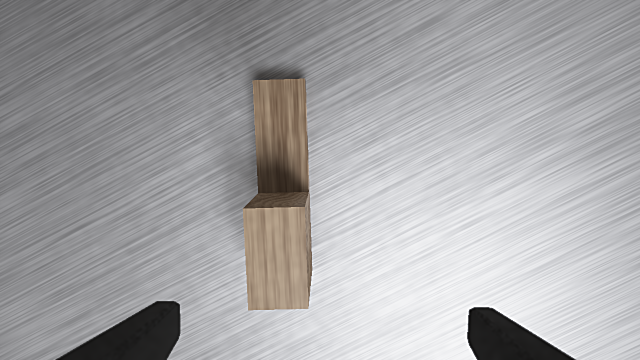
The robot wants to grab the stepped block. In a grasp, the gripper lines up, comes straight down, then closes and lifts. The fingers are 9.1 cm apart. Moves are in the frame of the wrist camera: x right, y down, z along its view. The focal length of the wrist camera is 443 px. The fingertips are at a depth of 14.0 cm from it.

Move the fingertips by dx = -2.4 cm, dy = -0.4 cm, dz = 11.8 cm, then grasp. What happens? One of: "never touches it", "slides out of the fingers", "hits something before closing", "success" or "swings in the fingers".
success

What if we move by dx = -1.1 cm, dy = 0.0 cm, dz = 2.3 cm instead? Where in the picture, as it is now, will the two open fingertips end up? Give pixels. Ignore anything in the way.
[170, 299] and [416, 304]

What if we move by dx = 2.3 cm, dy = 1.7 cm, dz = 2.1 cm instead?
[260, 346] and [511, 351]

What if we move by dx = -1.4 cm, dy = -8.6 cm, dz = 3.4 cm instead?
[173, 73] and [404, 76]

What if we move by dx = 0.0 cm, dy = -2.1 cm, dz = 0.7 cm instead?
[186, 249] and [461, 254]
